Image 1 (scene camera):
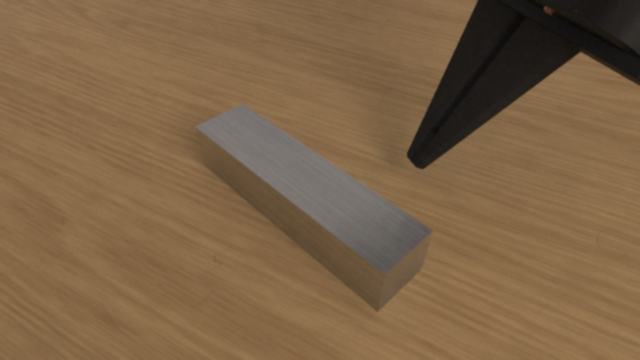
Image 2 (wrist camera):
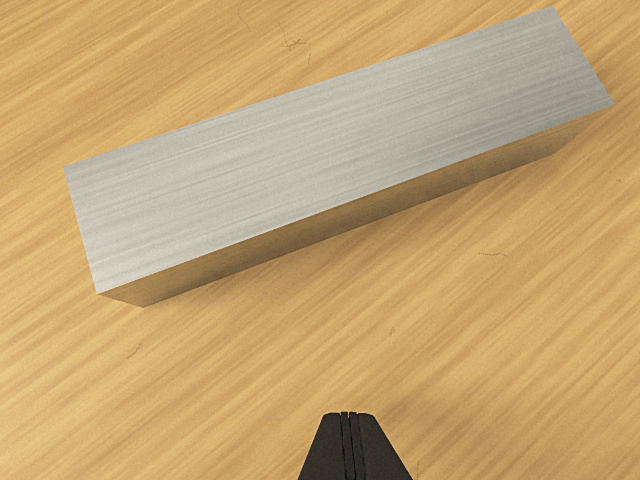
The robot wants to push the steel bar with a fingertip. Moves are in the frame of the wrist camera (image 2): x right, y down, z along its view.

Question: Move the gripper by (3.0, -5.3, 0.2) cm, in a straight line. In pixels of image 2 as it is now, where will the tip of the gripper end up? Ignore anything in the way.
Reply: (472, 198)

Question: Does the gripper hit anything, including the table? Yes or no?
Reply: No
